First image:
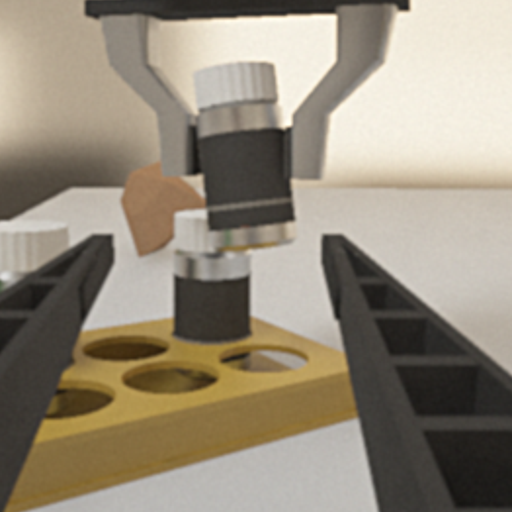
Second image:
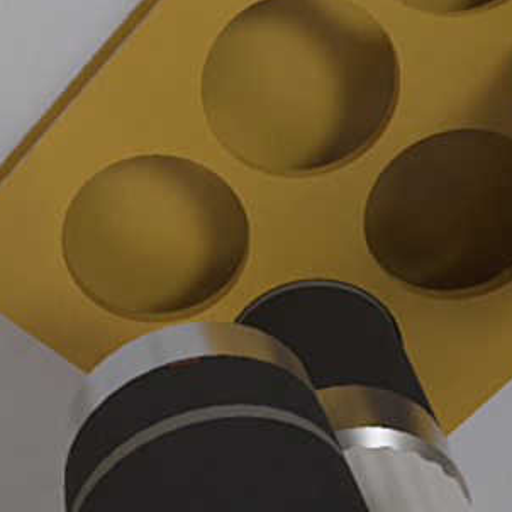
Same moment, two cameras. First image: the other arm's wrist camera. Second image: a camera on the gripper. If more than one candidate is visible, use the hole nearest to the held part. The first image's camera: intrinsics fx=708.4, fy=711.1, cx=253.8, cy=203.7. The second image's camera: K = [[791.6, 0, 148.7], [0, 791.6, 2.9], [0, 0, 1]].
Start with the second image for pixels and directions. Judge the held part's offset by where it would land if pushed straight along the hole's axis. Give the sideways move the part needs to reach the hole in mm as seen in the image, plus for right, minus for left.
-3.4 mm
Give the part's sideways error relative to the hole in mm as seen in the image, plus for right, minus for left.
+3.4 mm
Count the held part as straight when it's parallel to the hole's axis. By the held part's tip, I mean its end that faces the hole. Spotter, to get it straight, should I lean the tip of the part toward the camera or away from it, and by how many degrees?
Away from the camera, 4°
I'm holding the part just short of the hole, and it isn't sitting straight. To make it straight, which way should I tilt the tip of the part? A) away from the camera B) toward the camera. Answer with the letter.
A
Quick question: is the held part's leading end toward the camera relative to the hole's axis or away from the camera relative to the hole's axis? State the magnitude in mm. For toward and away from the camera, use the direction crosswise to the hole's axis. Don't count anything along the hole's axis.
0.0 mm
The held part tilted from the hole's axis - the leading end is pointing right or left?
Left
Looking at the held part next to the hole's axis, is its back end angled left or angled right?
Right
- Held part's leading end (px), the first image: (254, 247)
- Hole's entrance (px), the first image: (263, 357)
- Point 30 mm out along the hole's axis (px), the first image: (264, 269)
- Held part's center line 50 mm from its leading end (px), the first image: (237, 96)
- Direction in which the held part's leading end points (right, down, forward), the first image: [0.11, 0.99, 0.00]
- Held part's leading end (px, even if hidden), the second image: (187, 413)
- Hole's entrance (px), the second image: (155, 241)
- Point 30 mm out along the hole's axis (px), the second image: (157, 372)
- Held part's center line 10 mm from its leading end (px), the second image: (206, 490)
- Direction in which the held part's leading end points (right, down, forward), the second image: [-0.15, -0.31, 0.94]
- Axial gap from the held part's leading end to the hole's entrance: 37.1 mm
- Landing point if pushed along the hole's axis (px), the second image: (176, 240)
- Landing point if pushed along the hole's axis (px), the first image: (253, 356)
